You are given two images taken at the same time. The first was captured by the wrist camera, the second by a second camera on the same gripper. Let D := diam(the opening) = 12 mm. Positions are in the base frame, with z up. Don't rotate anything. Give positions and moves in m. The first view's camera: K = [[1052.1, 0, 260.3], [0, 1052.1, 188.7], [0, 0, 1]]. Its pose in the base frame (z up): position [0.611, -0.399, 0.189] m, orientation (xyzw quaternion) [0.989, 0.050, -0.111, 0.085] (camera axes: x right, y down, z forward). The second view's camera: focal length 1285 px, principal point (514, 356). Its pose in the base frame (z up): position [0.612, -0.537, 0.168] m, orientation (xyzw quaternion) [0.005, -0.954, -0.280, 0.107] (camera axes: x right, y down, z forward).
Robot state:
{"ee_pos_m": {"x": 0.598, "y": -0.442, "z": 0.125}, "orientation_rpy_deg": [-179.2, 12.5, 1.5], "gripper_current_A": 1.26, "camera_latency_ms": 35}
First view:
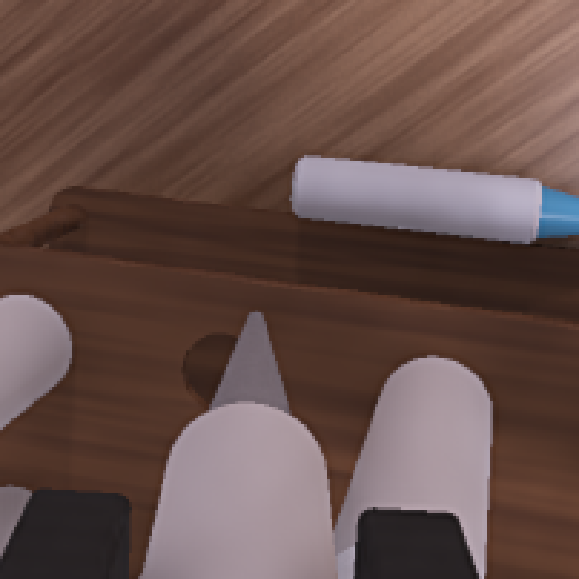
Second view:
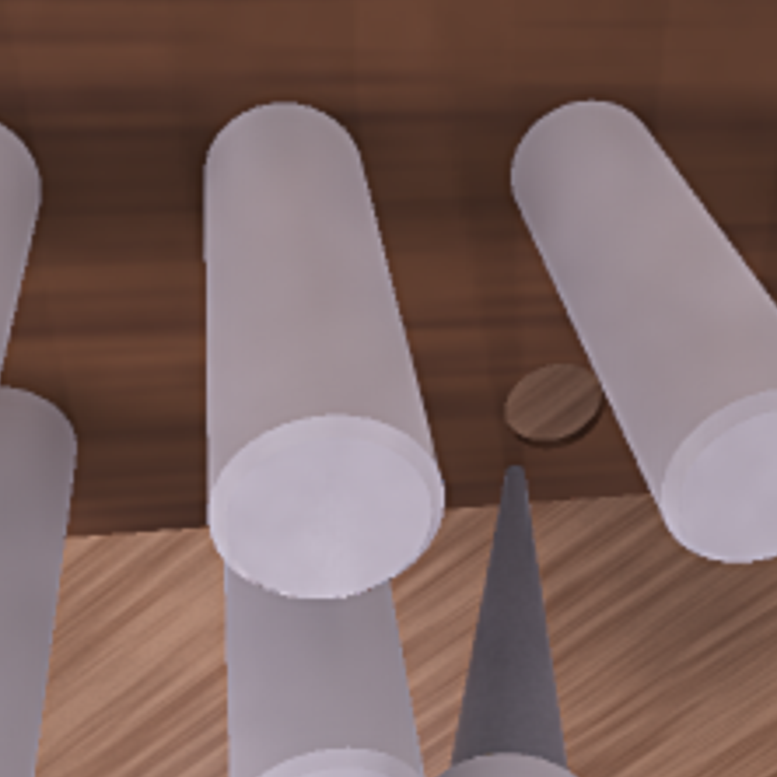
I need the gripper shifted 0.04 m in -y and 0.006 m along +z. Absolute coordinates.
{"x": 0.598, "y": -0.482, "z": 0.131}

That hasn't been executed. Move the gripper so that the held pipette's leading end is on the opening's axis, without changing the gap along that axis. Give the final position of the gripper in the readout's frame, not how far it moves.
{"x": 0.594, "y": -0.451, "z": 0.125}
